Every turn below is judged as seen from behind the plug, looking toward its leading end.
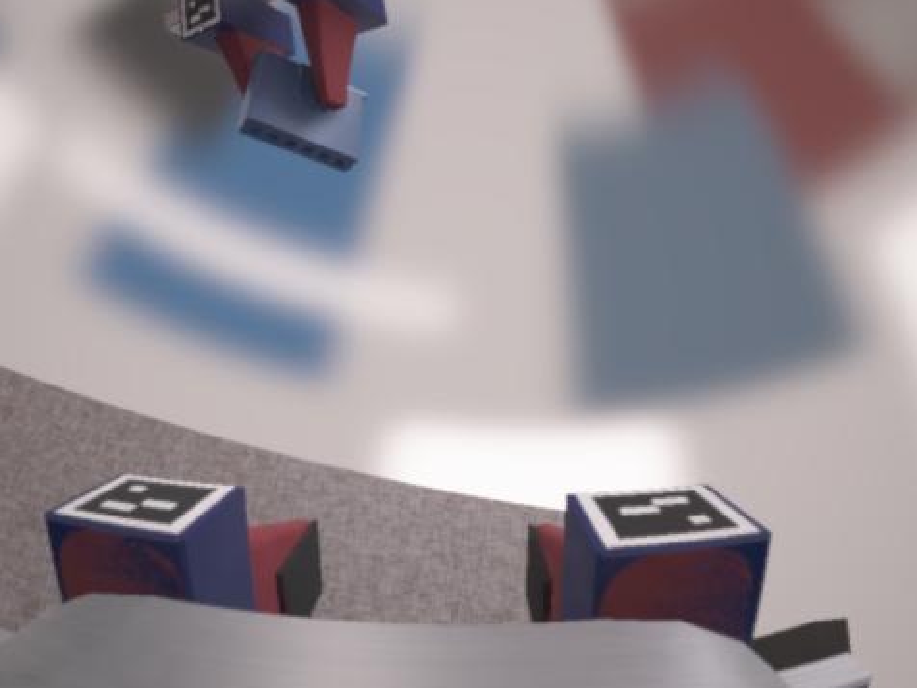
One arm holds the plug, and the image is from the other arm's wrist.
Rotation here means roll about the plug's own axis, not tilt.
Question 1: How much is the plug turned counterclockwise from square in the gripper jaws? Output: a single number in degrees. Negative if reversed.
-31.9
